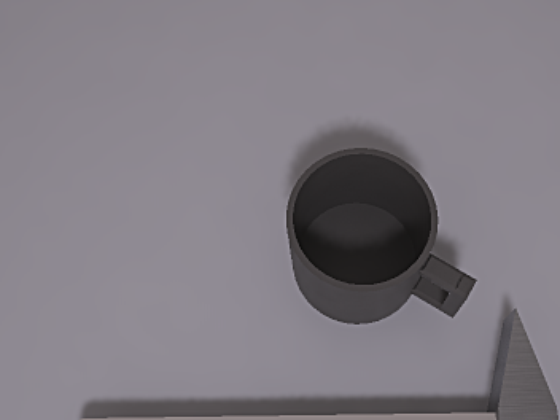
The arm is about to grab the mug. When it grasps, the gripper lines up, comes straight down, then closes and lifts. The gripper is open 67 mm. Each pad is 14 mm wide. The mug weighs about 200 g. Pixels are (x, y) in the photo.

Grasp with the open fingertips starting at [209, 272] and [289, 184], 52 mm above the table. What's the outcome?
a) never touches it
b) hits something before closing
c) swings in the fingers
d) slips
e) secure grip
a
